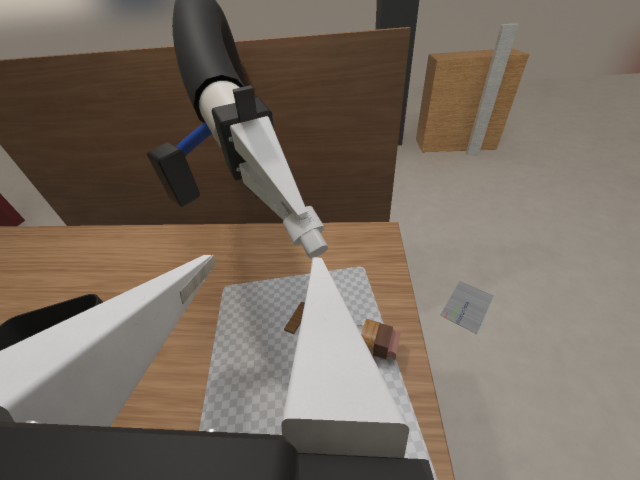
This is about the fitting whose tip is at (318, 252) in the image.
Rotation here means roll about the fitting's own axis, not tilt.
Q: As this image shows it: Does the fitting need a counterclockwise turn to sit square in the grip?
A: No
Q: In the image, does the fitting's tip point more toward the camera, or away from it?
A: Toward
